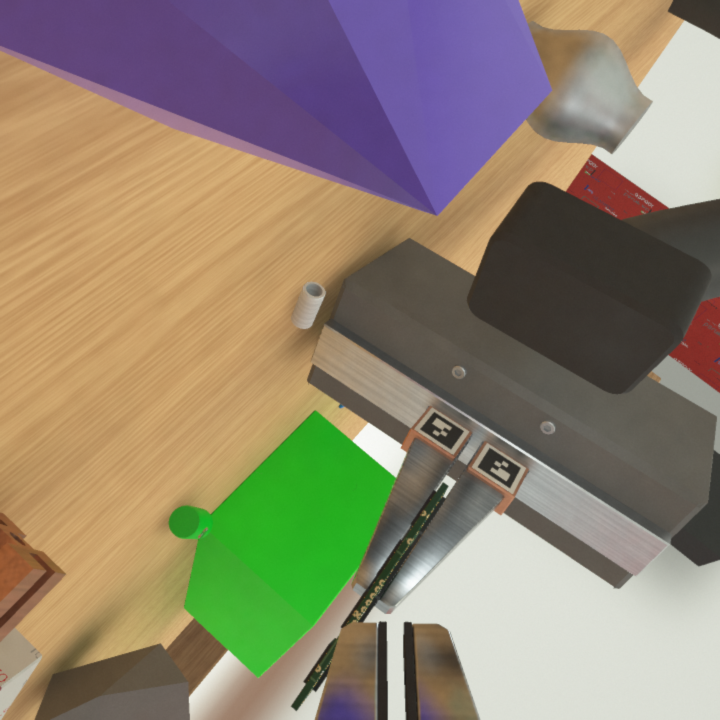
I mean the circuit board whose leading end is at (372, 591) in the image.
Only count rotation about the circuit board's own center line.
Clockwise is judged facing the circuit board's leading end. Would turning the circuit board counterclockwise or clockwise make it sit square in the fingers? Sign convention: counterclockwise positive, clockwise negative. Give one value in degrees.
1

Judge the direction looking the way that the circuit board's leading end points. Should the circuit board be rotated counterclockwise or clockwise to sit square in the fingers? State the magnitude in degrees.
Clockwise, 1 deg

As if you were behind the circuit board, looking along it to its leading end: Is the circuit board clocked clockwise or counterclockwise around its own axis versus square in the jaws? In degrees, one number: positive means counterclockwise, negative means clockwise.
1
